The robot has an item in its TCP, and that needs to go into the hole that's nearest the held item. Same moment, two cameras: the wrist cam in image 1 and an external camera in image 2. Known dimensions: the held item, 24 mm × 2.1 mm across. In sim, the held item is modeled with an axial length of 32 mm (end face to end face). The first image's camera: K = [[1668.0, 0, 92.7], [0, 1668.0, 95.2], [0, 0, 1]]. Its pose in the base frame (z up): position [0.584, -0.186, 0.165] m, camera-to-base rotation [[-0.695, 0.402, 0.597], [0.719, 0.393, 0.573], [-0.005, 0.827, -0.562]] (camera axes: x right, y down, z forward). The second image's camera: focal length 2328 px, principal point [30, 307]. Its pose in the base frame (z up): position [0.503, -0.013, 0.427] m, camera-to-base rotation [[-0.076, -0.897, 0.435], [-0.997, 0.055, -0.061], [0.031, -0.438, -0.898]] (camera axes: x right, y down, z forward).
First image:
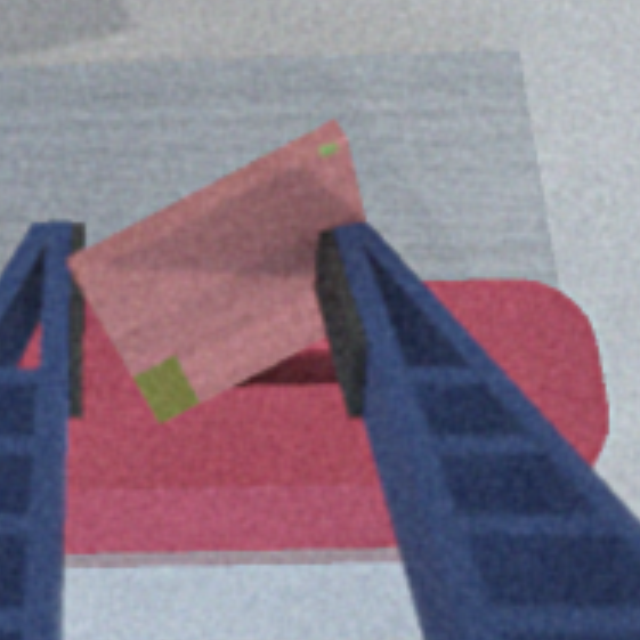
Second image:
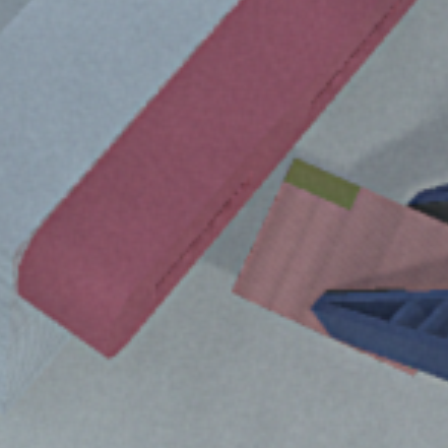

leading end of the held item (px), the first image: [268, 356]
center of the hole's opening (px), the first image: [328, 363]
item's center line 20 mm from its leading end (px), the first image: [232, 264]
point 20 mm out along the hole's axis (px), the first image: [339, 266]
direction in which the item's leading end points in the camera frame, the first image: [0.24, 0.52, 0.82]
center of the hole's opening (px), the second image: [204, 234]
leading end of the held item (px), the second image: [263, 225]
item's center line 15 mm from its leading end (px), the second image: [348, 263]
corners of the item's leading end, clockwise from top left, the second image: [294, 156], [295, 158], [232, 293], [230, 291]
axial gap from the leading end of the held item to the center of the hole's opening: 7.0 mm
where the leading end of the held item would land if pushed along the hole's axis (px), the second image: [227, 201]
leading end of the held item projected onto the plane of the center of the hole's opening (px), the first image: [267, 387]
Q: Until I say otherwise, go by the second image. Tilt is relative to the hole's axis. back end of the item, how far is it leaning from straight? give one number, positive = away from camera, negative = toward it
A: +3°
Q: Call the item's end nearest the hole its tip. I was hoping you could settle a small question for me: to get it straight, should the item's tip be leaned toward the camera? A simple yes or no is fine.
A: No
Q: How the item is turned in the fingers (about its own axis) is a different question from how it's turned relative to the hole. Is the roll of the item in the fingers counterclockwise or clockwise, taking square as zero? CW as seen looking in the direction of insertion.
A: counterclockwise
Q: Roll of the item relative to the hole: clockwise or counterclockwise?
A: counterclockwise
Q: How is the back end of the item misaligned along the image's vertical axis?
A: Tilted up
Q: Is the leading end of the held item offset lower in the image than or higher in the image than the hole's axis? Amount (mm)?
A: higher, 6.6 mm
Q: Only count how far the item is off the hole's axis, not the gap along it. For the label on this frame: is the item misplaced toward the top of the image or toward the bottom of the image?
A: Top
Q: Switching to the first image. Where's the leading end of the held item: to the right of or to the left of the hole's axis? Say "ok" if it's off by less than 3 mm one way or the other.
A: left
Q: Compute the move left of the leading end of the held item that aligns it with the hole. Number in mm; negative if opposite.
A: -5.8
